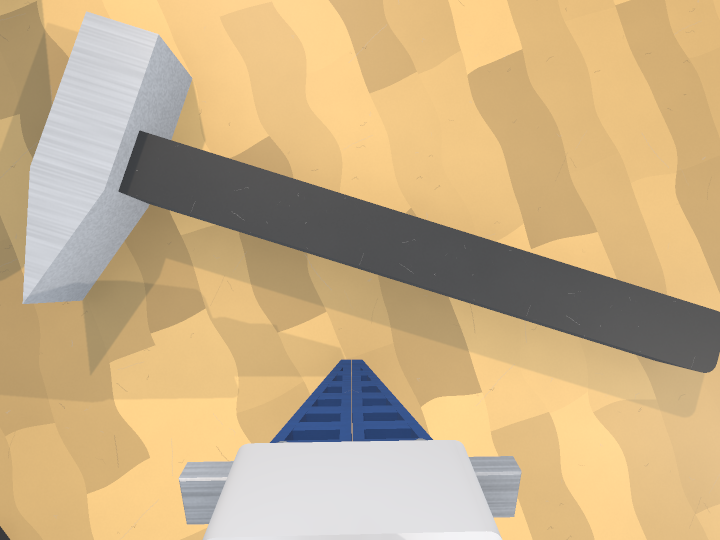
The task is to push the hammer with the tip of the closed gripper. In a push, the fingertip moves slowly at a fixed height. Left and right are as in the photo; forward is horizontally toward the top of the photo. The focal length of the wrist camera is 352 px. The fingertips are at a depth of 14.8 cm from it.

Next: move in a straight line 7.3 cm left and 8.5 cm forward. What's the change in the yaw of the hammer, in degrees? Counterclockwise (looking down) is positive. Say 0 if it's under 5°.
21
